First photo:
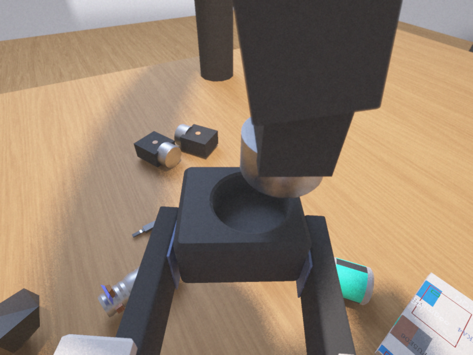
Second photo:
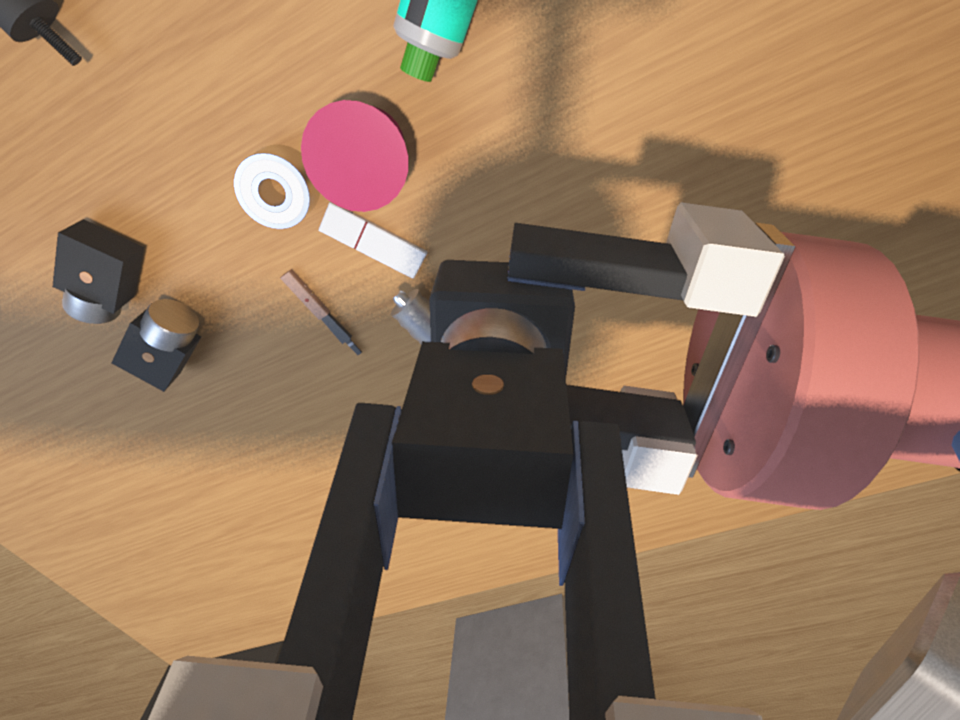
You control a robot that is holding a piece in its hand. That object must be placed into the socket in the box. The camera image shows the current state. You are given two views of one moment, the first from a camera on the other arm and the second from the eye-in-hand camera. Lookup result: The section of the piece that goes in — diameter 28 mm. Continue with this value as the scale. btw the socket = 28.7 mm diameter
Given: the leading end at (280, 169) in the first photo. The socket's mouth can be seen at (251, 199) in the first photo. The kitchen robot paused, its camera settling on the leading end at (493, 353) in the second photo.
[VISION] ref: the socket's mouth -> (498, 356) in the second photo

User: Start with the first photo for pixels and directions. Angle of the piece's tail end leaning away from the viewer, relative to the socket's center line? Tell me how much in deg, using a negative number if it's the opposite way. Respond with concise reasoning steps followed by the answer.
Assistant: If it were straight, the piece would be seen about 49° from end-on
It's seen about 49° from end-on
Its tail end leans 49 - 49 = 0°
=> 0
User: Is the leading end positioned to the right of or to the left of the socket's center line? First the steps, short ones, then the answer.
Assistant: Leading end at (280, 169), socket at (251, 199)
Gap along the axis ≈ 13.6 mm
Pushed straight in, it lands at (275, 196)
Its miss has a component of 24.2 px to the right
Scale that way ≈ 2.7 px/mm
Offset = 24.2 / 2.7 = 9.0 mm
=> Right
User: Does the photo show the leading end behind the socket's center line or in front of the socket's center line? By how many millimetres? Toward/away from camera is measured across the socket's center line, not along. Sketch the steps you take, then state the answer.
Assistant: The first photo: leading end at (280, 169), socket at (251, 199)
The second photo: leading end at (493, 353), socket at (498, 356)
Let g be the gap along the axis, d the offset away from the first photo's camera, and s the offset to the right in the first photo
s ≈ 9.0 mm
In the first photo it looks 10.9 mm out along the axis: 0.67 g + 0.74 d - 0.05 s = 10.9
In the second photo it looks -1.3 mm across the axis (right is positive): -0.98 d + 0.19 s = -1.3
Solving: g = 13.5 mm, d = 3.1 mm
=> Behind, 3.1 mm
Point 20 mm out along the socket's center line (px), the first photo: (254, 157)
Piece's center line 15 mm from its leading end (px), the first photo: (287, 132)
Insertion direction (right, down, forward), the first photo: [-0.02, 0.72, 0.69]
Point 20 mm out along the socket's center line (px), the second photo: (495, 397)
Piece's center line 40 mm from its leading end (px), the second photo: (483, 460)
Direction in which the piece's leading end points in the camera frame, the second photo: [0.07, -0.54, 0.84]
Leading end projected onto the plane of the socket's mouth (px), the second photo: (495, 327)
